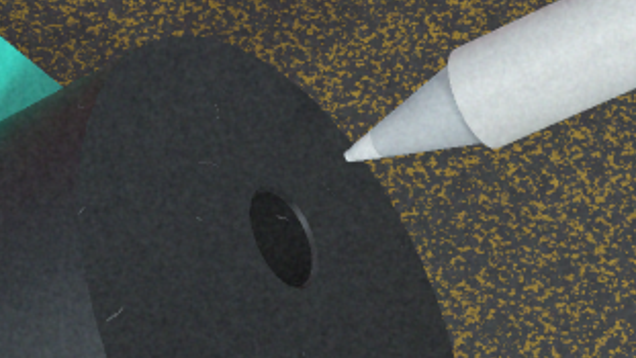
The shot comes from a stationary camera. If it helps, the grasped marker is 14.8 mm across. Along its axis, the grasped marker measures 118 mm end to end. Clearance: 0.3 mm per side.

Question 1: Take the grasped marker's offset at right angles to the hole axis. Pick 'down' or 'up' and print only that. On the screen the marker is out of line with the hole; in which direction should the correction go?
down

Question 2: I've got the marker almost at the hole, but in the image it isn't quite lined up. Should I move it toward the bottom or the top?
bottom

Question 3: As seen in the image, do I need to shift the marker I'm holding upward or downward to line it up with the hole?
downward

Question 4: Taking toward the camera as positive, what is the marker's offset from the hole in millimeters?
8 mm
